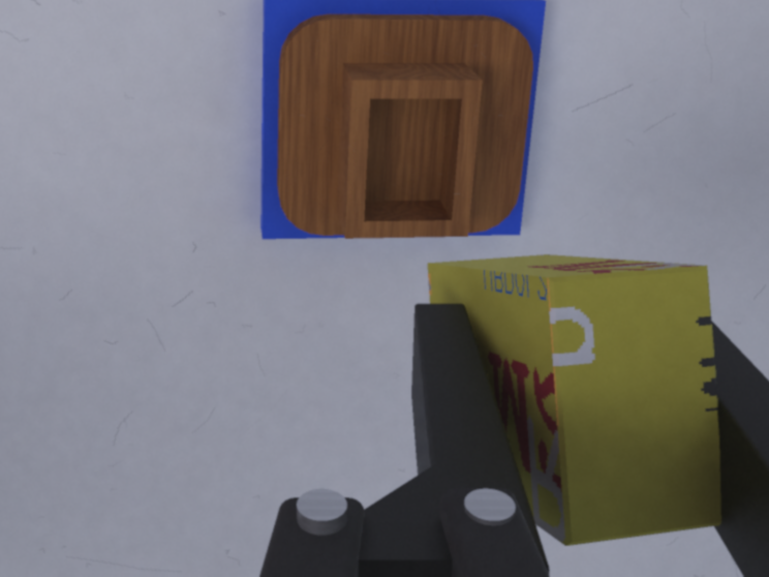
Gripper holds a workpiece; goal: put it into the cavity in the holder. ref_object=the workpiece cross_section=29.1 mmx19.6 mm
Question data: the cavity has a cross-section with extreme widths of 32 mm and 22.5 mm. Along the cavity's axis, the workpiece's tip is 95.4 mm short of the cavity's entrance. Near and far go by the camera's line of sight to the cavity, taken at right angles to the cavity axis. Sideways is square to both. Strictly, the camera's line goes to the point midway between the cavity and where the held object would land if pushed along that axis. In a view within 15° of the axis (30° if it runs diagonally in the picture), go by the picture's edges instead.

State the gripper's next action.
Swing the workpiece's back end 16.1 deg left and 17.8 deg farther from the camera, pivoting on its tip. Shift the workpiece 4.4 mm right and 5.8 mm farther from the camera. Then slide it straight in.
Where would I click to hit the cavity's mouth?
[412, 161]
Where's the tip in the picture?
[492, 352]
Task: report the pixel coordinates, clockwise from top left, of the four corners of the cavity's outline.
[370, 98], [461, 98], [451, 220], [364, 221]
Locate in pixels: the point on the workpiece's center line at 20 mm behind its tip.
[548, 371]
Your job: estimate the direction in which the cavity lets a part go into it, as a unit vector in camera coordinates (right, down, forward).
[-0.10, -0.34, 0.93]
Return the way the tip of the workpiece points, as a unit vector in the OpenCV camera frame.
[-0.19, 0.06, 0.98]
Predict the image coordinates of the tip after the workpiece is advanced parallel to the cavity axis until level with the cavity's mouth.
[385, 150]
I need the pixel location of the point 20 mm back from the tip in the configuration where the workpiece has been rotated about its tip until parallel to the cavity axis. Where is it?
[533, 429]
